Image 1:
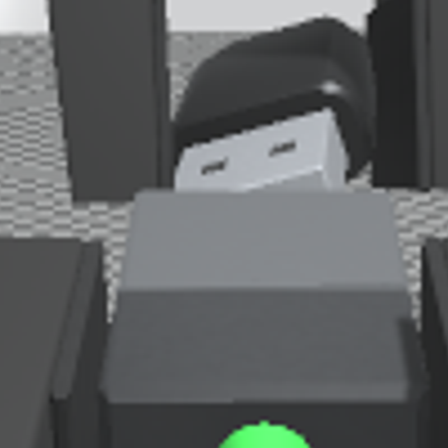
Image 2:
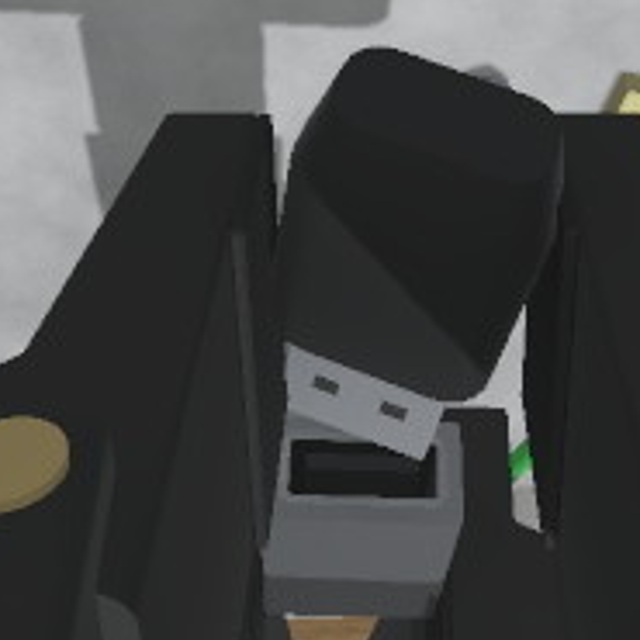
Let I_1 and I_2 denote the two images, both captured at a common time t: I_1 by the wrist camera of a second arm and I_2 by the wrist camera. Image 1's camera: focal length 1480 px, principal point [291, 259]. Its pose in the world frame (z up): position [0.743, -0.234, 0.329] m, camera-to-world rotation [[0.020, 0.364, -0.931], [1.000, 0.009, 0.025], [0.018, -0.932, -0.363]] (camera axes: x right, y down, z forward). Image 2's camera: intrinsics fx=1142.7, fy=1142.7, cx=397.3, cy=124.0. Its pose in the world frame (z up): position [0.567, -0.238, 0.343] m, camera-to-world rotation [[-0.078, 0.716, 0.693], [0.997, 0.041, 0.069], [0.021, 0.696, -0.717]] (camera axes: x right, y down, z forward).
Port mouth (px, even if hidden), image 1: [263, 253]
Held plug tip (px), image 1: [250, 216]
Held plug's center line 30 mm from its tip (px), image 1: [283, 80]
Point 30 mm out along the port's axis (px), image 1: [262, 92]
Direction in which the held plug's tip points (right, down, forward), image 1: [-0.07, 0.43, -0.90]
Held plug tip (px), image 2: [358, 409]
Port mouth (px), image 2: [363, 468]
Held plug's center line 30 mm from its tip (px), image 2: [432, 165]
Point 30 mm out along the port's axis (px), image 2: [390, 267]
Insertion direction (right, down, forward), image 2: [-0.08, 0.65, 0.76]
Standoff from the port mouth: 8.2 mm
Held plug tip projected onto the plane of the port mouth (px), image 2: [353, 455]
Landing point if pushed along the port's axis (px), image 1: [249, 269]
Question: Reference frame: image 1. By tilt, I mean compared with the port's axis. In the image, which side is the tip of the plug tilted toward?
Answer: Left
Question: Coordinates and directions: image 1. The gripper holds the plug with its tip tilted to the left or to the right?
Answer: The tip is tilted to the left.
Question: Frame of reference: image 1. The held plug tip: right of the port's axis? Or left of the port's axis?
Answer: Left
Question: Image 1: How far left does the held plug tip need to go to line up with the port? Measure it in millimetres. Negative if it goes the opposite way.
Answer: -0.9
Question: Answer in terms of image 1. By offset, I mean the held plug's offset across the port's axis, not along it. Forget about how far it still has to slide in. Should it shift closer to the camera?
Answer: Yes
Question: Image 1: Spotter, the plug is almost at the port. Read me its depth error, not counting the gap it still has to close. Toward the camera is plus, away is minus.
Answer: -1.2 mm
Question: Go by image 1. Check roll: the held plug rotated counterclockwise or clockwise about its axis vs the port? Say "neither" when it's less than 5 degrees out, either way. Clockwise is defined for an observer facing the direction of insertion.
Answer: Clockwise
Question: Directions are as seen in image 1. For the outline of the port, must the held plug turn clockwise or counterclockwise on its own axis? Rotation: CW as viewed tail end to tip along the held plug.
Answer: Counterclockwise
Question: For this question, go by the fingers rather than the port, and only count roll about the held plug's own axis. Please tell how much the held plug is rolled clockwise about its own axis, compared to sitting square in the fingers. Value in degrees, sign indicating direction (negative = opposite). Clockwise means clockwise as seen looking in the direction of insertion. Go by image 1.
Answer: +18
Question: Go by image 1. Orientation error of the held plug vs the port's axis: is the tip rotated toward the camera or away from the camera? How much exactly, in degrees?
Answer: Toward, 1 degree
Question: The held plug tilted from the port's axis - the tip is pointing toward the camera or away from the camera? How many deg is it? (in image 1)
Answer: Toward, 1 degree
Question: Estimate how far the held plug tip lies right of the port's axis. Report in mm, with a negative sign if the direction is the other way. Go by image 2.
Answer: -1.0
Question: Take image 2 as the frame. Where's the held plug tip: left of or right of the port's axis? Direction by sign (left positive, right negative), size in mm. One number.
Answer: +1.0
